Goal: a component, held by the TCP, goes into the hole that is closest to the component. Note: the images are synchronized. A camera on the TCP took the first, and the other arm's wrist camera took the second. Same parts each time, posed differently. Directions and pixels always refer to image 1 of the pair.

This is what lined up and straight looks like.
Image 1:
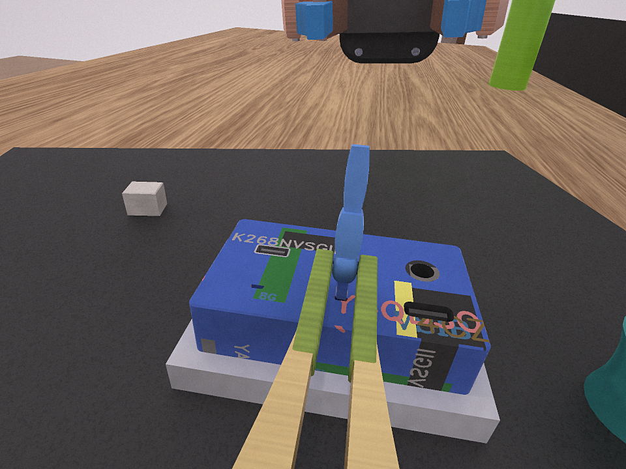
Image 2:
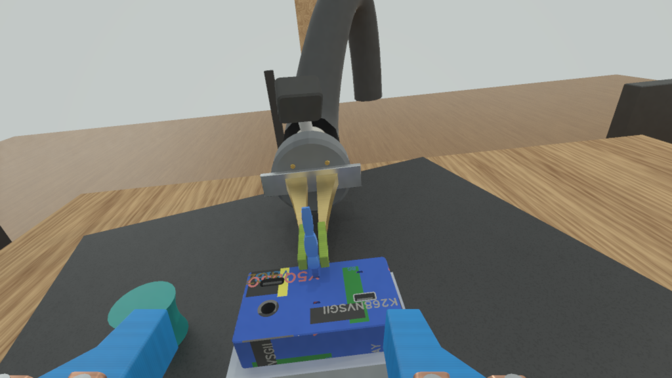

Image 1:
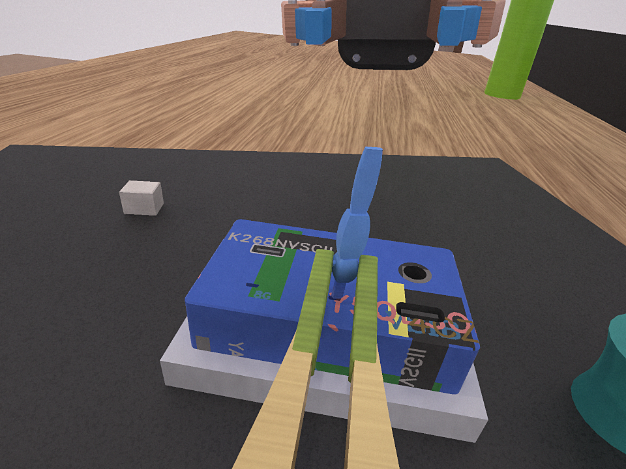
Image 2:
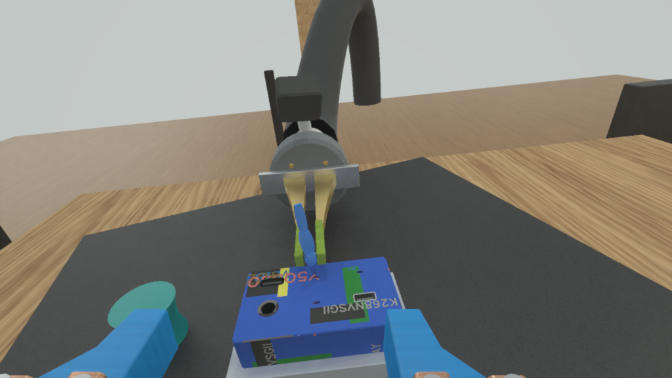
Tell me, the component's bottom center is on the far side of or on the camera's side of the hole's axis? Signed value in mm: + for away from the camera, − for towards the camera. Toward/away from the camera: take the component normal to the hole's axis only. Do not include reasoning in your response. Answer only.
-1.3
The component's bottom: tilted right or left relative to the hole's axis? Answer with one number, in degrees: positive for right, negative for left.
-4
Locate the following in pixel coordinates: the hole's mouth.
[334, 298]
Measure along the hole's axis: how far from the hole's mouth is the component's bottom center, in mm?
1.7 mm

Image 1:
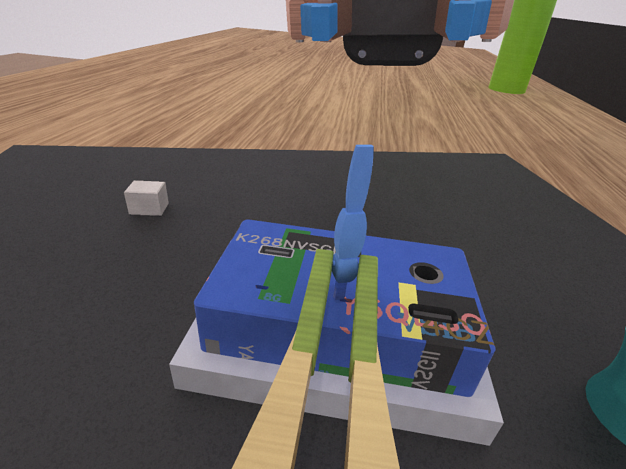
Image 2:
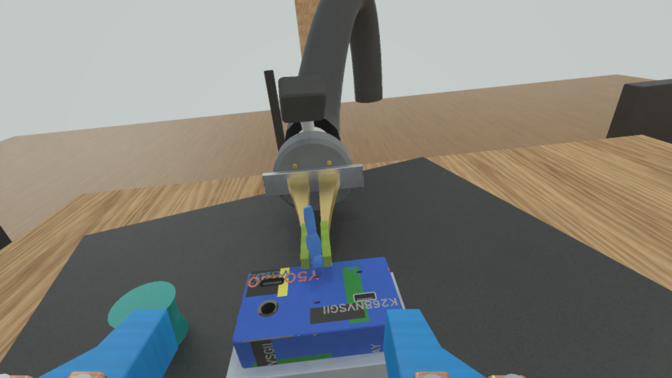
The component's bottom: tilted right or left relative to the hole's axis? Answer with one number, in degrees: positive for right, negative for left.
-1
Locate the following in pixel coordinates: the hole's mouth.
[345, 300]
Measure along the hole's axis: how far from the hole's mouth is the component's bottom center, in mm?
0.5 mm

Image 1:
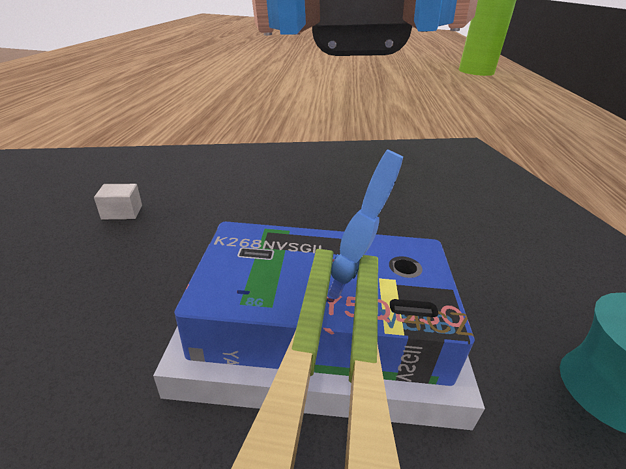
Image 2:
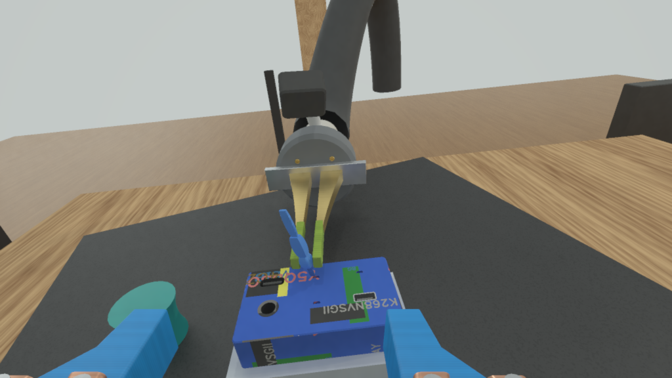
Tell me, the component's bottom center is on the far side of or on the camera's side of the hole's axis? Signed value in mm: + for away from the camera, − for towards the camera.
0.4
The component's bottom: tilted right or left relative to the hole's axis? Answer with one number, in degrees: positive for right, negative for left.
-13
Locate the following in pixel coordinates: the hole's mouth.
[327, 300]
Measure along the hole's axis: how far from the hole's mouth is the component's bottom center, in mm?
1.7 mm

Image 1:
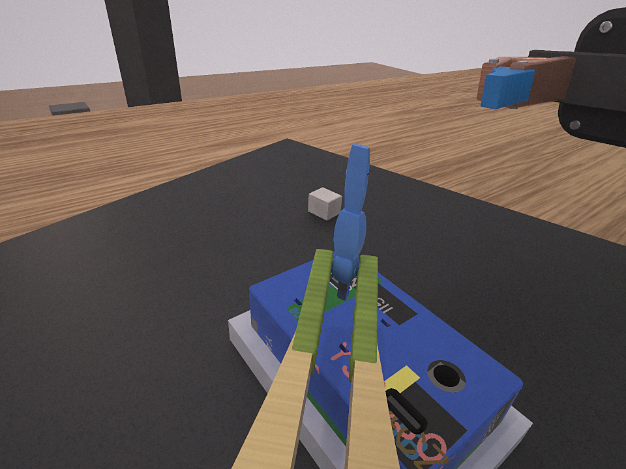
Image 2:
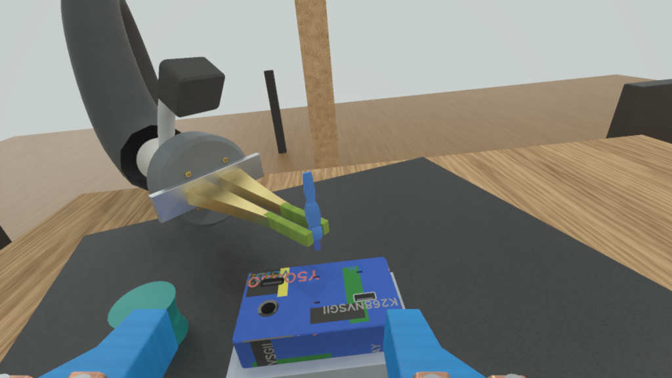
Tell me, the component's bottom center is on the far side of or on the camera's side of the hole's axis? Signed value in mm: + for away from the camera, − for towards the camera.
2.4
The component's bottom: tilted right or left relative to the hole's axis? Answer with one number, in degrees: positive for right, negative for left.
0
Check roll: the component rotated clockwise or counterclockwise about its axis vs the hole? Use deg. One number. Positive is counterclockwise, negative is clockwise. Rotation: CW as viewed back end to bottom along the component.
20
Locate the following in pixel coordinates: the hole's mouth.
[343, 348]
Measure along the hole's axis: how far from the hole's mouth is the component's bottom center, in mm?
22.2 mm
